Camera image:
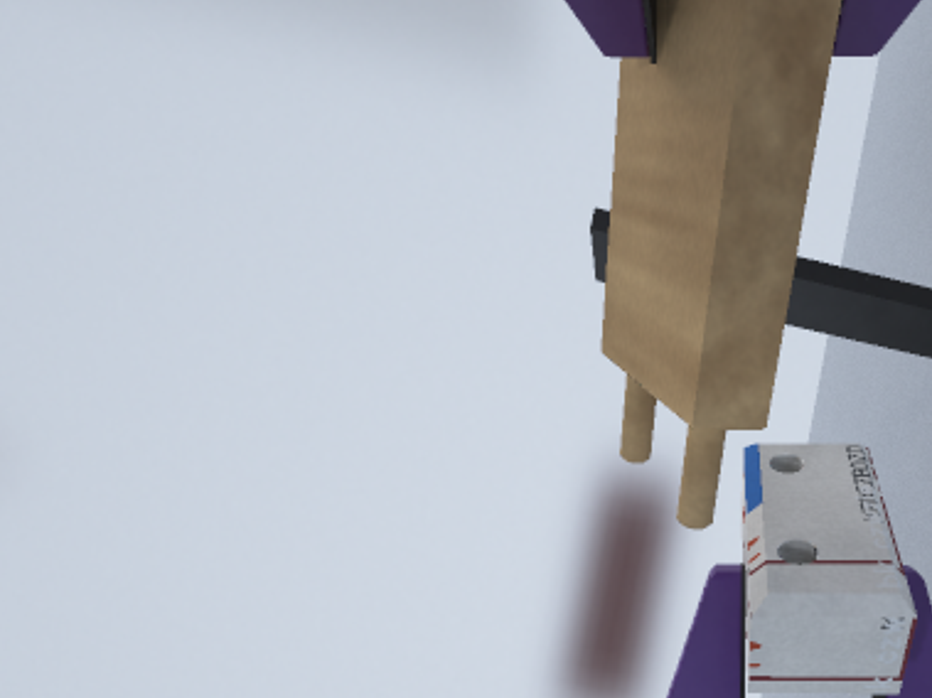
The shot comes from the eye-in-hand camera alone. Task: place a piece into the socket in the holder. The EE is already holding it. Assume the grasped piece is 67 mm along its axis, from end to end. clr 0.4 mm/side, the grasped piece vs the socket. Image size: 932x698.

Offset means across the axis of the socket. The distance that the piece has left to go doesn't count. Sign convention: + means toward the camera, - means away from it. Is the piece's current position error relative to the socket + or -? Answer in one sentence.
The error is +.

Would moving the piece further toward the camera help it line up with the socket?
No

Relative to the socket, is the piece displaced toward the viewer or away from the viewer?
Toward the viewer

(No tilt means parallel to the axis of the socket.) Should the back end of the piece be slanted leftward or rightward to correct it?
It should be slanted leftward.

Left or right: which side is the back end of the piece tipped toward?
Right

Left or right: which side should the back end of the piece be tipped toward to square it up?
Left

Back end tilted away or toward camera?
away

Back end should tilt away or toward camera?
toward

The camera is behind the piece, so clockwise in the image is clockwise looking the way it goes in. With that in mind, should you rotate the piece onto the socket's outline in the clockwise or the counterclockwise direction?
Rotate it in the clockwise direction.

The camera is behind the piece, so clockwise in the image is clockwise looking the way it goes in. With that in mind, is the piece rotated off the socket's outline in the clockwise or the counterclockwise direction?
It's rotated off in the counterclockwise direction.

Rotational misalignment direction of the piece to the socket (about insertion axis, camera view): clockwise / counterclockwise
counterclockwise

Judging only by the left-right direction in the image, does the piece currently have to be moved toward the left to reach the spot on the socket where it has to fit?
No

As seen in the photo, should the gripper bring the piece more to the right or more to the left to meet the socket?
It should bring it more to the right.

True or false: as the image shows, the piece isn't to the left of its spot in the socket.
False
